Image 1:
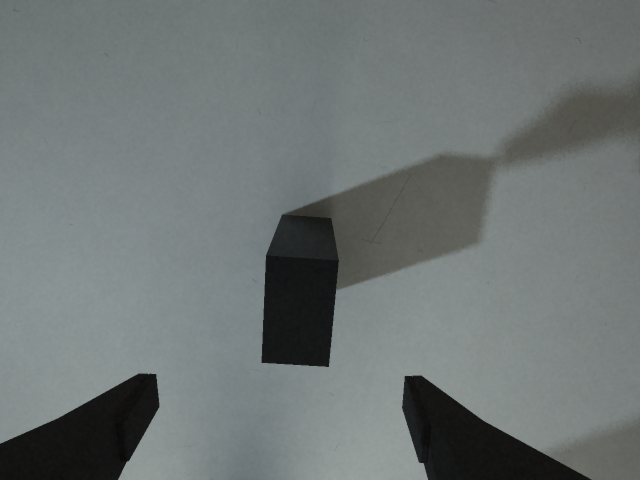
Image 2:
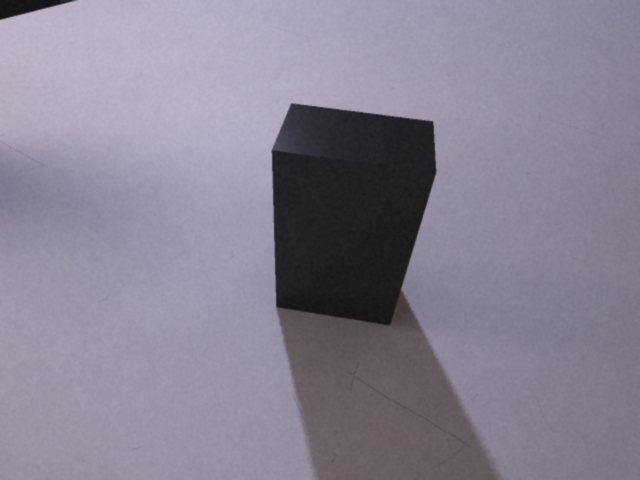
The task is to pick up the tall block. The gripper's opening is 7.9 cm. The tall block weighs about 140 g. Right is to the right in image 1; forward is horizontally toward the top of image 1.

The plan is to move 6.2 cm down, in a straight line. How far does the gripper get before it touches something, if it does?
All the way

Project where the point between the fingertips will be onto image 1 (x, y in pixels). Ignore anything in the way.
(292, 308)
